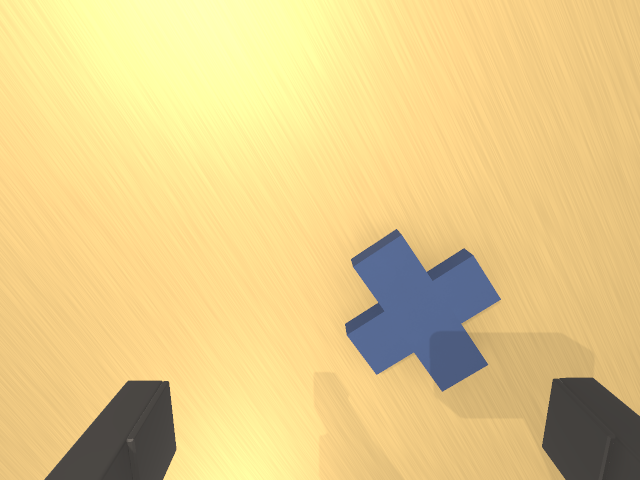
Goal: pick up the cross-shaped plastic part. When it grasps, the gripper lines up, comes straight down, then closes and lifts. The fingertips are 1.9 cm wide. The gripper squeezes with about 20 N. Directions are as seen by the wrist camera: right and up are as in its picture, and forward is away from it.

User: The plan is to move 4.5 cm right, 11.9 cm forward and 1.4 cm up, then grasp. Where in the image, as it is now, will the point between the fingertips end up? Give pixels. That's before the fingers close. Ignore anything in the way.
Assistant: (421, 292)

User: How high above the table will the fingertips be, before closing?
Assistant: 0.7 cm

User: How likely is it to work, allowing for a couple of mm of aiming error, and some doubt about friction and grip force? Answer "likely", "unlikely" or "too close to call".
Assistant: likely

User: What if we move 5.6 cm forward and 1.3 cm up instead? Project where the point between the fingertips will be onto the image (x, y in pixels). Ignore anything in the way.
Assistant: (345, 316)

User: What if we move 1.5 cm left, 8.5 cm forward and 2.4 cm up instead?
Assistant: (308, 279)

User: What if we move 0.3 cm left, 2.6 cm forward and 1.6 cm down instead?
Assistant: (341, 428)

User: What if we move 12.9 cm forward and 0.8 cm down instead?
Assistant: (337, 328)

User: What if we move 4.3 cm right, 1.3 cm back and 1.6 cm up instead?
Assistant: (576, 361)

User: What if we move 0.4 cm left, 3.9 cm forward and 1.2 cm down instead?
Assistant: (337, 398)
